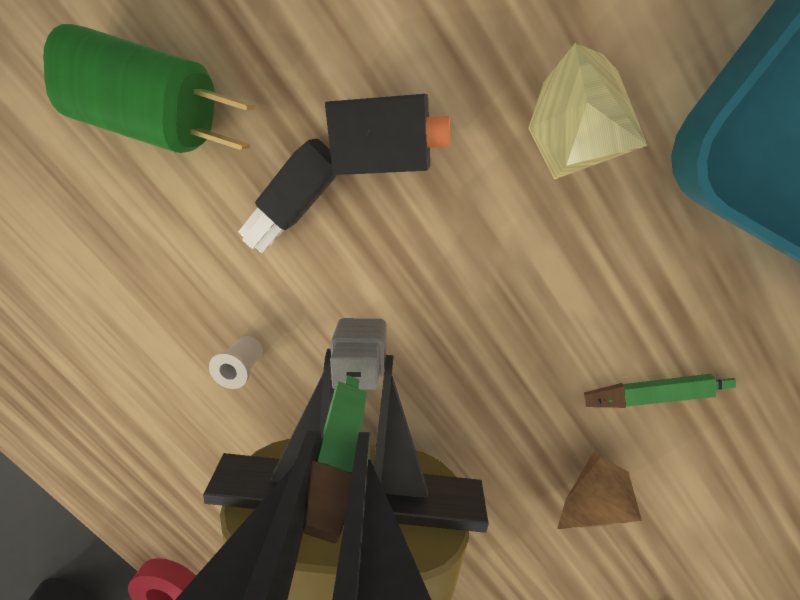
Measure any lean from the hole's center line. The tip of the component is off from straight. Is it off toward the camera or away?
away
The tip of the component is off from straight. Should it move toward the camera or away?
toward
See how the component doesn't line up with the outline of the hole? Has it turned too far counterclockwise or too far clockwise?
clockwise
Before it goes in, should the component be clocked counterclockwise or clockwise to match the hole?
counterclockwise
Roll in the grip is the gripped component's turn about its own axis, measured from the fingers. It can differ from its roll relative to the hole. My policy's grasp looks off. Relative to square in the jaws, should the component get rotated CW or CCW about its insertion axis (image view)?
CCW
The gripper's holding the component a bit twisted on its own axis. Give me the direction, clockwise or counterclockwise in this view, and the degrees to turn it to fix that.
Counterclockwise, 21°
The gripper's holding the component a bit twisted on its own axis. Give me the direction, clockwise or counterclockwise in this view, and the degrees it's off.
Clockwise, 21°
